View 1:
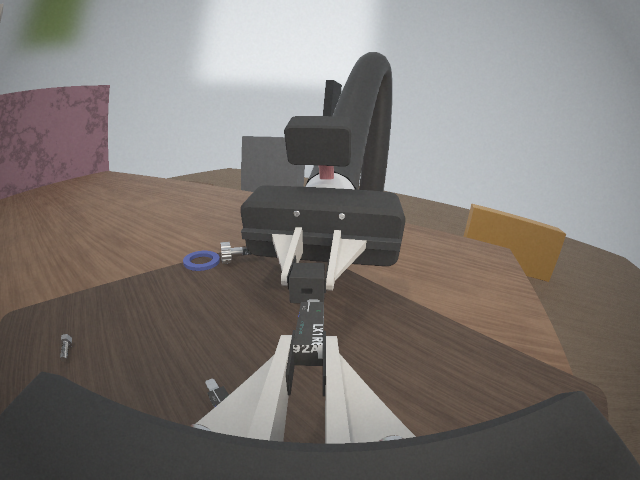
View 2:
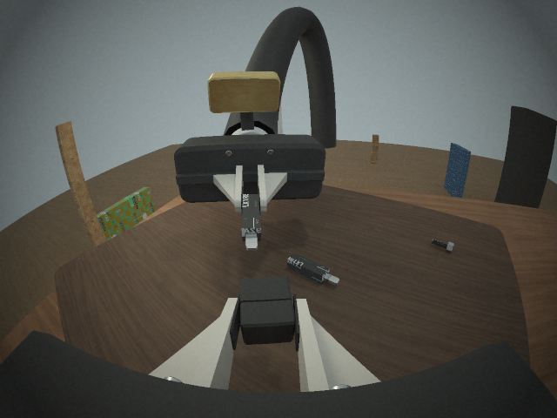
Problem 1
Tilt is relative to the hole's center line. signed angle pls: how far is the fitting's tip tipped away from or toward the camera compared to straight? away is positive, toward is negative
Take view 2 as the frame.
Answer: +4°
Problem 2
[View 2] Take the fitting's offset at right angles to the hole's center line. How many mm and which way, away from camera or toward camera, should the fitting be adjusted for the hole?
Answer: 6 mm away from the camera.
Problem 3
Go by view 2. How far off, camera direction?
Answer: 6 mm too close to the camera.
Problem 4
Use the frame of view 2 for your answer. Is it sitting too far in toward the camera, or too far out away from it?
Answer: Too far in toward the camera
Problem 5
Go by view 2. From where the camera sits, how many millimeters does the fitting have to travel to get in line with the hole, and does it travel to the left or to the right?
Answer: 5 mm, to the right
